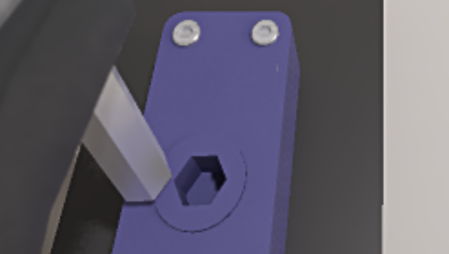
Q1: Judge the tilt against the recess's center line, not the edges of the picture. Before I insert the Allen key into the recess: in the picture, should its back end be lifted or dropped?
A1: Dropped
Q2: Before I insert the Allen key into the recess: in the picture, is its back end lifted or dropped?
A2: Lifted
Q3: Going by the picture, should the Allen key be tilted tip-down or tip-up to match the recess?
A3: tip-up
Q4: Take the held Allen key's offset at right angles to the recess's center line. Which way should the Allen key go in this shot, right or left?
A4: It should go right.
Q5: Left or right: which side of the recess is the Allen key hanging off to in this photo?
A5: left
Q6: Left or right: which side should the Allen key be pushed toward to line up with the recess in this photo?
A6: right
